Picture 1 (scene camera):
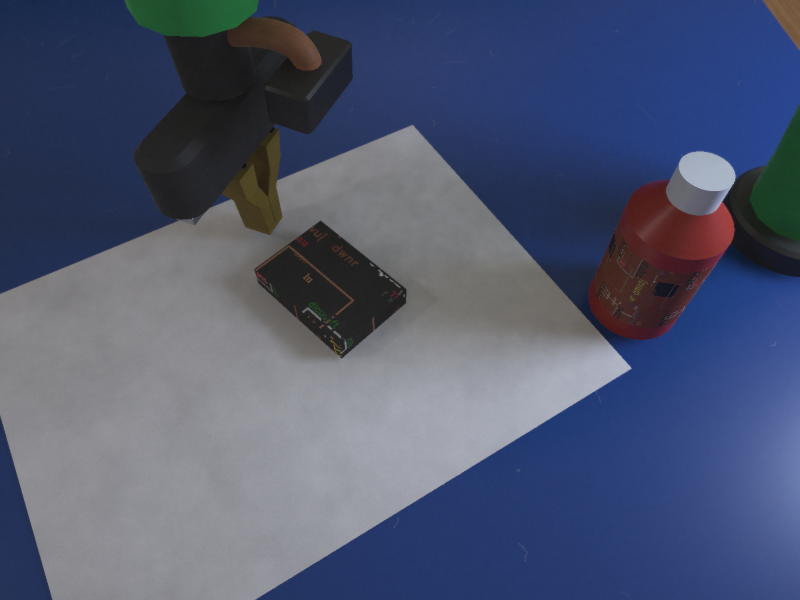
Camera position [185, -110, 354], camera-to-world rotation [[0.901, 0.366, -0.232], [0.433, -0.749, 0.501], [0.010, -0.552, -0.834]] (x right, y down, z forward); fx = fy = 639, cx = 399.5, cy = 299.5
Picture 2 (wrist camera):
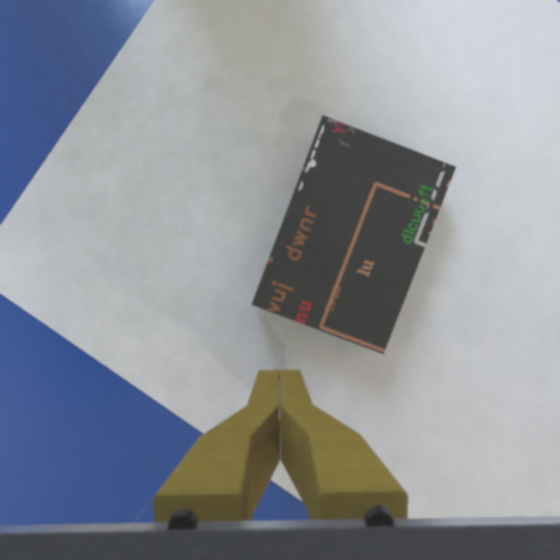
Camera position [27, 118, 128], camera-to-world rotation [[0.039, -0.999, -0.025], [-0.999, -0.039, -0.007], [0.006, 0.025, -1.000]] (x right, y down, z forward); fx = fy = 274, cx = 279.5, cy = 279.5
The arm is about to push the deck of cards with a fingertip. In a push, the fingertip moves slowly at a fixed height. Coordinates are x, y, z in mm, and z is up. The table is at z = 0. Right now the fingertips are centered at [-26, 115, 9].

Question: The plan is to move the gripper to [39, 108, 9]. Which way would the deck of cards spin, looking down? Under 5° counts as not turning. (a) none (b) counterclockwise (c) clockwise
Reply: c
